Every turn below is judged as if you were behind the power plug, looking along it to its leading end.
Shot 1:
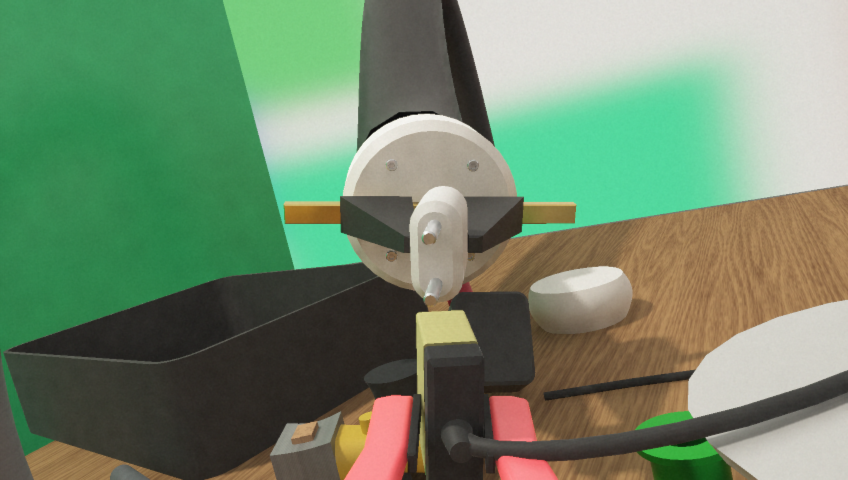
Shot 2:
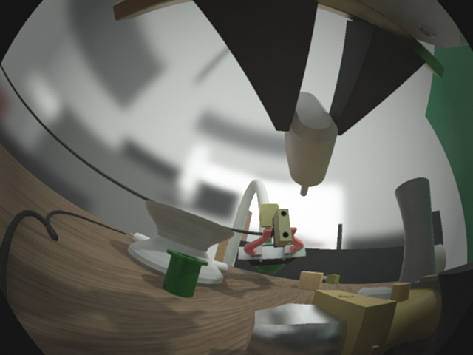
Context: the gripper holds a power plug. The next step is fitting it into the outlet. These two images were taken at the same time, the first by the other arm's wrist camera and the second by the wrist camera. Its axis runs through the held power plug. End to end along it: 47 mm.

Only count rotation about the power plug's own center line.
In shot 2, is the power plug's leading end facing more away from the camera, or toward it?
away
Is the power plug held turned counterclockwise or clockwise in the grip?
clockwise
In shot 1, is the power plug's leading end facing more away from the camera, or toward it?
toward
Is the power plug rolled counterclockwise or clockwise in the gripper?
clockwise
